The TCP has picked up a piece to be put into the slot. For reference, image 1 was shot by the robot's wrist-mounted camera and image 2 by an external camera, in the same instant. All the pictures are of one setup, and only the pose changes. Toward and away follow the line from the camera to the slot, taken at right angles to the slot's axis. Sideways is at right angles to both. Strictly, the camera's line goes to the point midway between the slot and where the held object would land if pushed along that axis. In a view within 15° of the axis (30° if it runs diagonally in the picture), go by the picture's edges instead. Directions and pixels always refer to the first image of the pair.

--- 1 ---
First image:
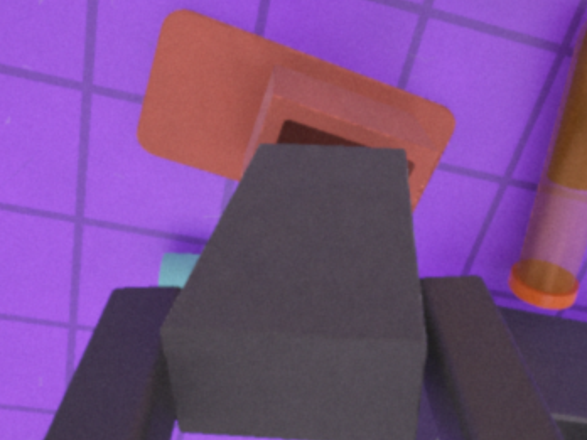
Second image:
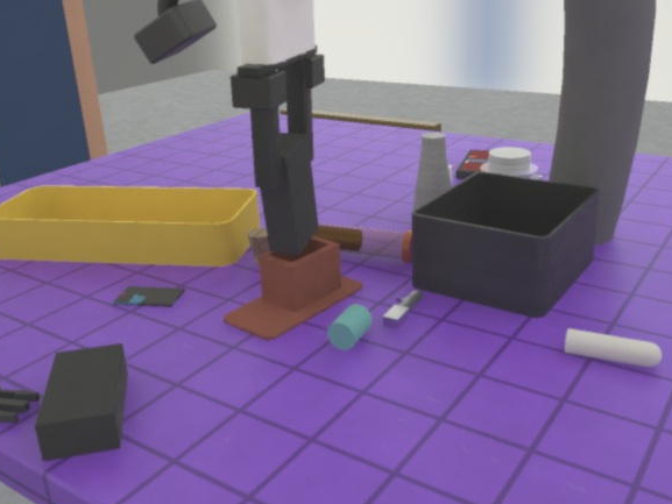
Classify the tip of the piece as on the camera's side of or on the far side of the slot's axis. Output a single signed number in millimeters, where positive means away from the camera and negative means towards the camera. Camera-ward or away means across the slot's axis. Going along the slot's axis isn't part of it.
-2.4

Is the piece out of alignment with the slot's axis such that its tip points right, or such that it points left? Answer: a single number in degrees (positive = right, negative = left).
9

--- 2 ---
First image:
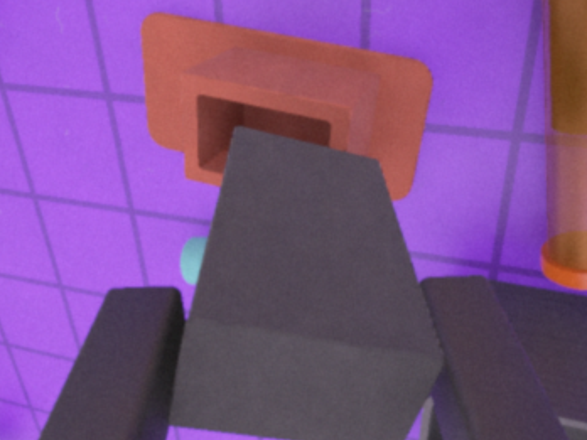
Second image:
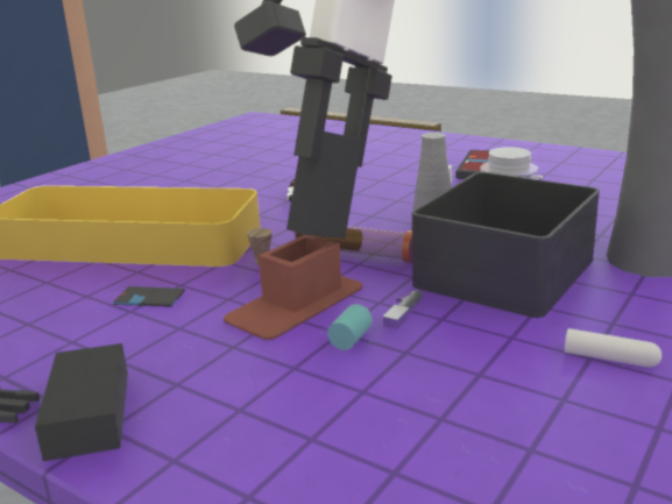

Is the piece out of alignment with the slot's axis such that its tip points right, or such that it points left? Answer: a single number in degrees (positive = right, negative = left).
-16

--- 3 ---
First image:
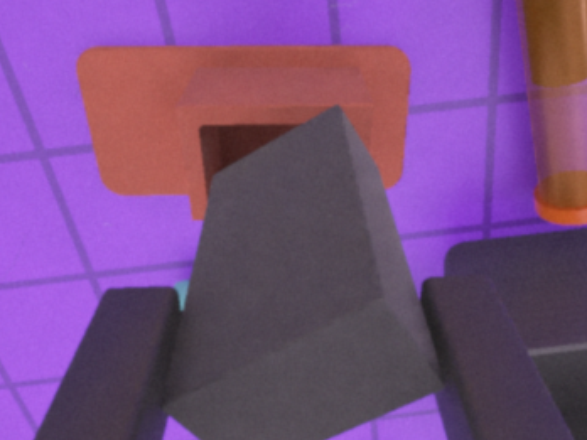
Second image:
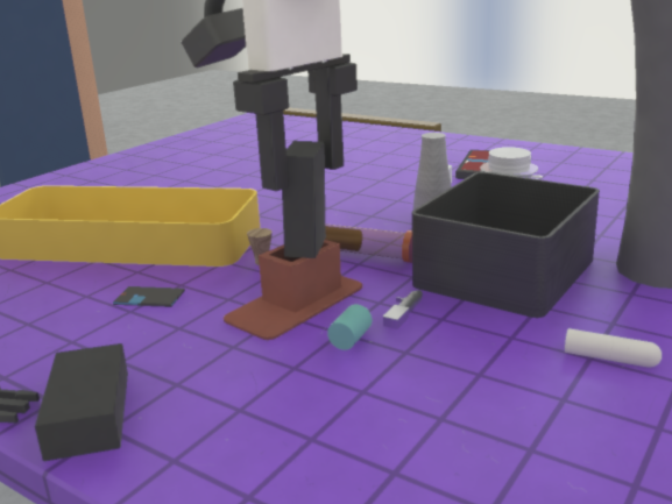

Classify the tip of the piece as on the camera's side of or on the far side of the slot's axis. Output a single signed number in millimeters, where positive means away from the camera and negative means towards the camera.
1.7

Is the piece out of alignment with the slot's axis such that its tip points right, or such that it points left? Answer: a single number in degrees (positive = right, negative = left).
-1

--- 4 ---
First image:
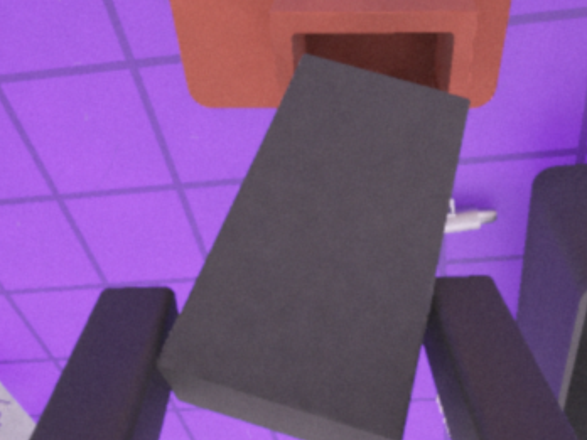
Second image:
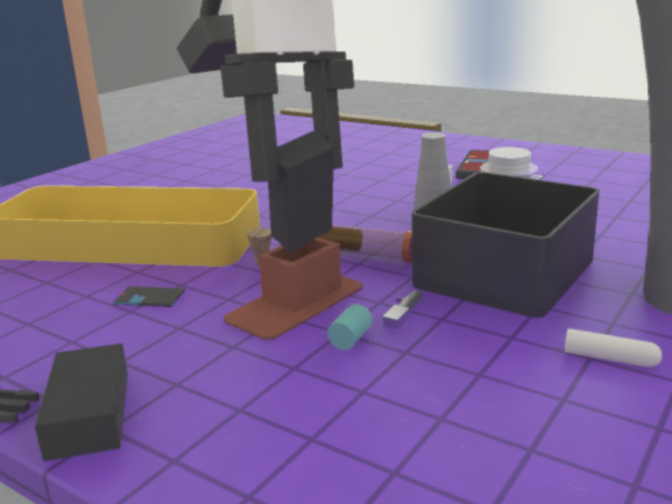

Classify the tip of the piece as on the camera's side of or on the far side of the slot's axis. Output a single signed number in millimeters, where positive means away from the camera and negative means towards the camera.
2.4

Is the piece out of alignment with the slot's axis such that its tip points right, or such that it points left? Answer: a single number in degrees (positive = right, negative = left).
15

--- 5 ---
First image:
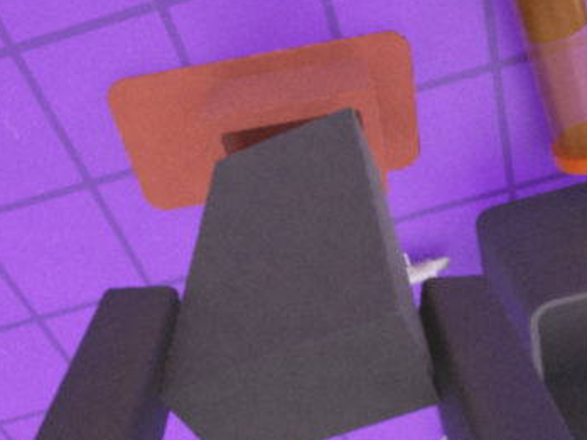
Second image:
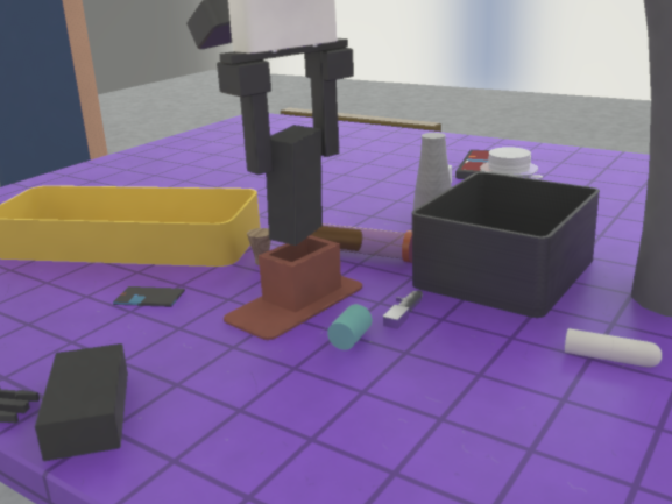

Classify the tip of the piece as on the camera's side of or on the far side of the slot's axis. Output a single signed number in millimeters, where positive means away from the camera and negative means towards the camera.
-2.9

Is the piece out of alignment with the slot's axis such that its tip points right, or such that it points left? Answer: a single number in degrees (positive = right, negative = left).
0

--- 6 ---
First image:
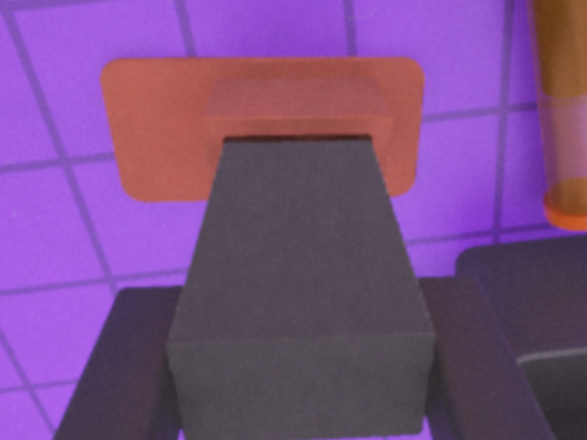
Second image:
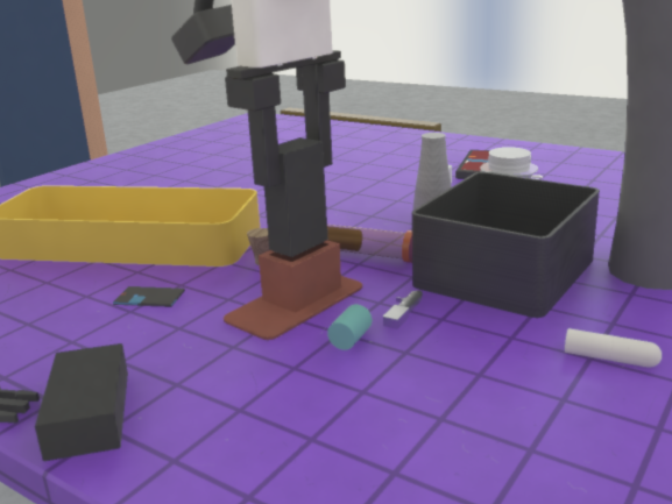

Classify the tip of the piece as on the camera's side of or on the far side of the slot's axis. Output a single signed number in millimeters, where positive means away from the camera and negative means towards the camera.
0.0

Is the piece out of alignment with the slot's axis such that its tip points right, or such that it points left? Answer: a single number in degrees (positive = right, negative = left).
0
